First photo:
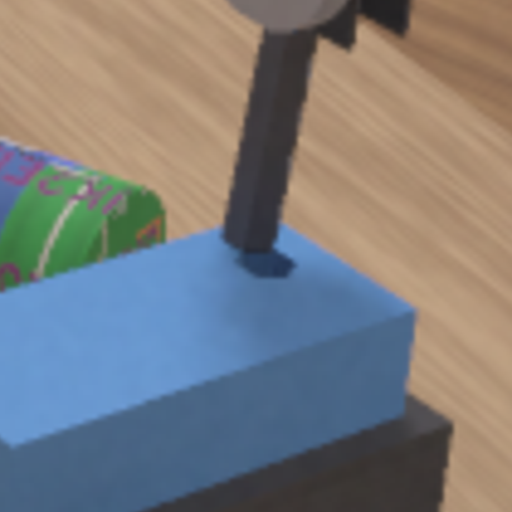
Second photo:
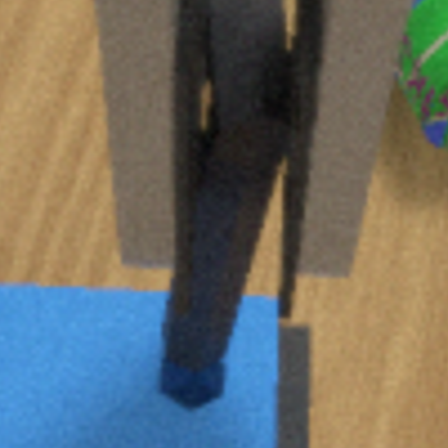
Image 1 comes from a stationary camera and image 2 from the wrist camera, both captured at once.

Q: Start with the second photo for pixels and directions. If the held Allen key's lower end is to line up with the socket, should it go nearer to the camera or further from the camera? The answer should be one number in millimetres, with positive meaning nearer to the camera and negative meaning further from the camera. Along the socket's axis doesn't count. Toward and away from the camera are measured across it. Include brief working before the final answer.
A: The second photo: bottom at [193, 343], socket at [192, 377]
The first photo: bottom at [248, 243], socket at [265, 263]
Let g be the gap along the axis, d the offset away from the second photo's camera, and s the offset to the right in the second photo
s ≈ 0.0 mm
In the second photo it looks 3.4 mm out along the axis: 0.43 g + 0.9 d = 3.4
In the first photo it looks 2.0 mm out along the axis: 0.88 g + 0.32 d + 0.35 s = 2.0
Solving: g = 1.1 mm, d = 3.3 mm
=> 3.3

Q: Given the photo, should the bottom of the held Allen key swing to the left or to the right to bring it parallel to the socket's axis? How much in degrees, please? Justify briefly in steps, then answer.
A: Bottom at [193, 343]
30 mm back along its center line: [232, 185]
If it were straight, that would be at [193, 183]
The difference has a component of 38.2 px to the right
At about 11.8 px/mm, that's 38.2 / 11.8 = 3.2 mm
Its tail end leans asin(3.2 / 30) = 6° that way, so its bottom points to the left
=> 6° right

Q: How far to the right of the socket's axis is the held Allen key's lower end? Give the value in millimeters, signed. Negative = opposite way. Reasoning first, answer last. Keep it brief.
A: Bottom at [193, 343], socket at [192, 377]
Gap along the axis ≈ 1.1 mm
Pushed straight in, it lands at [193, 348]
Its miss has a component of 0.5 px to the right
Scale that way ≈ 9.88 px/mm
Offset = 0.5 / 9.88 = 0.1 mm
=> 0.1
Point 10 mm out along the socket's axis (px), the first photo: [275, 186]
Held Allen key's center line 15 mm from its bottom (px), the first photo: [271, 126]
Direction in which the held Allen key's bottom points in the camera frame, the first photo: [-0.18, 0.95, 0.25]
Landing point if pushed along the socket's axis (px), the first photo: [247, 251]
